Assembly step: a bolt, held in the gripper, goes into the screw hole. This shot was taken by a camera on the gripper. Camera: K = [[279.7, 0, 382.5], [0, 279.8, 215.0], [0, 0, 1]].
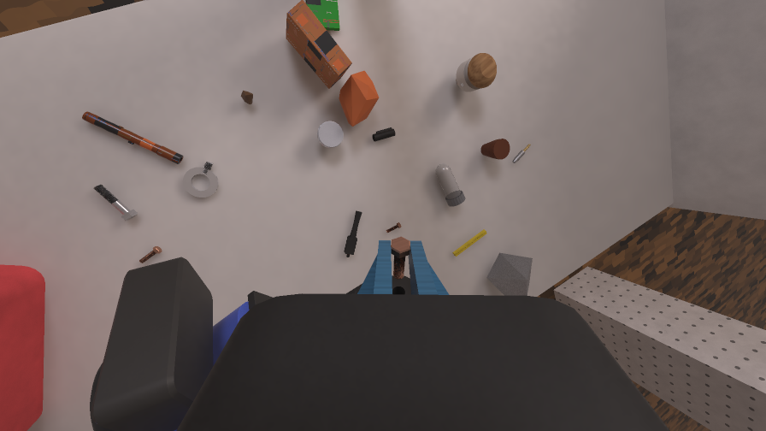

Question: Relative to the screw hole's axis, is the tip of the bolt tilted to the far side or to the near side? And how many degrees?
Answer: 0°

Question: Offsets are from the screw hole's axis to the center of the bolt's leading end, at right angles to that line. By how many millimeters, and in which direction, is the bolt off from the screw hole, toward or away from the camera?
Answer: 5.0 mm away from the camera

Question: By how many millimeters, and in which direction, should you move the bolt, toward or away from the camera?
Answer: 5.0 mm toward the camera

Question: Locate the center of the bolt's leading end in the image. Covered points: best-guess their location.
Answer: (398, 275)

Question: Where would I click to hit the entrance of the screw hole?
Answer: (398, 292)

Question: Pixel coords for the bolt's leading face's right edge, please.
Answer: (403, 275)

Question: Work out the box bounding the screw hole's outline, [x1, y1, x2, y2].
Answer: [392, 286, 405, 298]

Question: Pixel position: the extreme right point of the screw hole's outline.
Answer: (405, 292)

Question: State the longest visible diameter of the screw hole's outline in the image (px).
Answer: 13

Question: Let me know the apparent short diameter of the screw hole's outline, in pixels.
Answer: 12

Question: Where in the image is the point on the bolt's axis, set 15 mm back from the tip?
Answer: (399, 255)

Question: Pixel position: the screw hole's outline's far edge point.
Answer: (399, 286)

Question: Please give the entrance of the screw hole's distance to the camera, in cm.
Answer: 13.6 cm

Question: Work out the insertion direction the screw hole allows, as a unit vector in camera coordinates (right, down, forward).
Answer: [0.00, 0.70, 0.71]

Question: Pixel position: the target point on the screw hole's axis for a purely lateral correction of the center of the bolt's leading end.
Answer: (399, 284)

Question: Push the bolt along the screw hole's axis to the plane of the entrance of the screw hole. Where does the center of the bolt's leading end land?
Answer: (398, 282)
